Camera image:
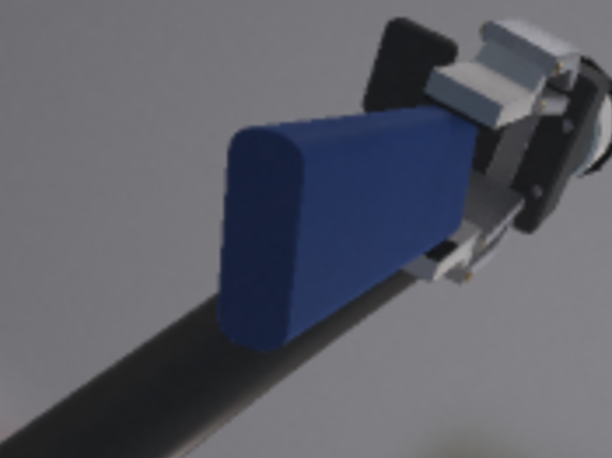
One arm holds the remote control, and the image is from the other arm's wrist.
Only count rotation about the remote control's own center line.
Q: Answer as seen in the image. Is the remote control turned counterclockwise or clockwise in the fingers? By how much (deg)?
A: counterclockwise, 12°

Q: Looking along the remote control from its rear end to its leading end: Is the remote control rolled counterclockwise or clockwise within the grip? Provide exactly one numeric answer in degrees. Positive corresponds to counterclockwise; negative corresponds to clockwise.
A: -12

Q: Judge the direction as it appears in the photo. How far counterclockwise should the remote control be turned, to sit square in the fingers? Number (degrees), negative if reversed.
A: -12
